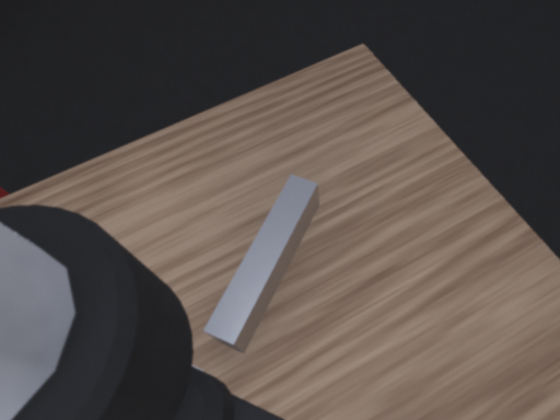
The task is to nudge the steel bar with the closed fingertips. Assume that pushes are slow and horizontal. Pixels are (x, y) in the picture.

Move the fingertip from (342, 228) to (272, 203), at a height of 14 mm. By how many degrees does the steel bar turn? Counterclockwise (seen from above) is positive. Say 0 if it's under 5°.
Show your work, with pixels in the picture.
In the picture, it goes mostly left.
The center of mass is at (268, 260).
The push's line passes above the center of mass.
Pushing left, above the center of mass, turns it counterclockwise.
Answer: 30
